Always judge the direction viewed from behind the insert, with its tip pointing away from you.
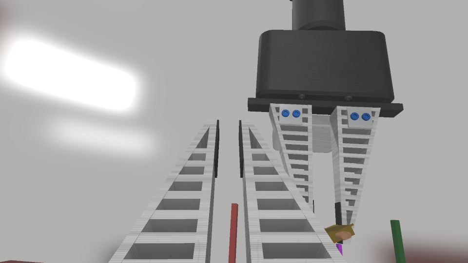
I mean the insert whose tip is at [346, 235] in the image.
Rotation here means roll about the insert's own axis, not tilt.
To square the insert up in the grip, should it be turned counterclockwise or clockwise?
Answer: Counterclockwise
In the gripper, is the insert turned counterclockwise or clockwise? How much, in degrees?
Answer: 25° clockwise
